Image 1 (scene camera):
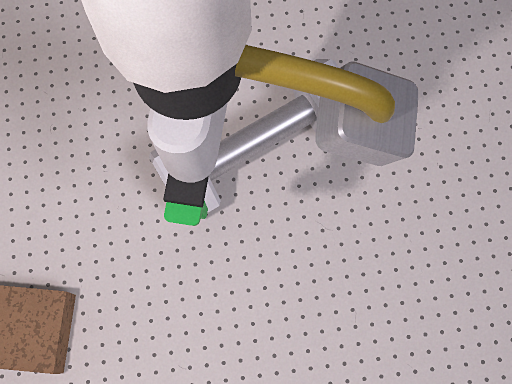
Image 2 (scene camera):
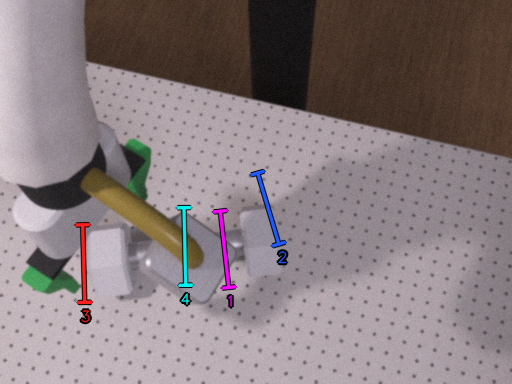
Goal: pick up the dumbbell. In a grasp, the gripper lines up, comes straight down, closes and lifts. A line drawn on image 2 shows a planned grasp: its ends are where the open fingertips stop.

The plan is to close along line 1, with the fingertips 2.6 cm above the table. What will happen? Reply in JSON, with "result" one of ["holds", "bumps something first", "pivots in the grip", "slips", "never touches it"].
{"result": "pivots in the grip"}
